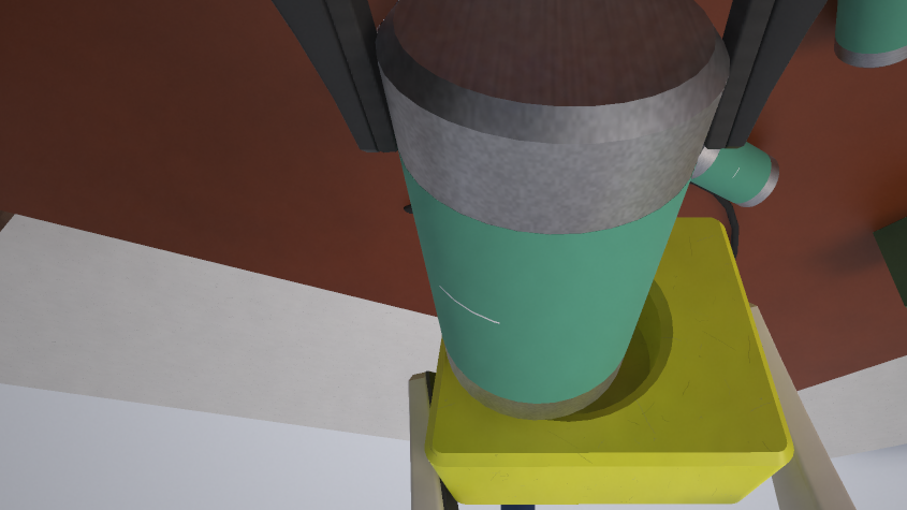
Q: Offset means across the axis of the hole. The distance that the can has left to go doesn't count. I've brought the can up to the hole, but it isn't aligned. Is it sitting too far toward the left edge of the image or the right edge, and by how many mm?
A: The left edge, 6.2 mm

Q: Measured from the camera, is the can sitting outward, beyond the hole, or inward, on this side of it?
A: Inward

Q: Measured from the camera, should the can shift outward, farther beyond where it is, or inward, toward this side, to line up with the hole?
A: Outward

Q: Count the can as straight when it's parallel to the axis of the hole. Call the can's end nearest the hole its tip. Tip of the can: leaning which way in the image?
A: Left

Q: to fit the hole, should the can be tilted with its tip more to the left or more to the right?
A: right

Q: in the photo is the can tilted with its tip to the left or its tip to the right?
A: left
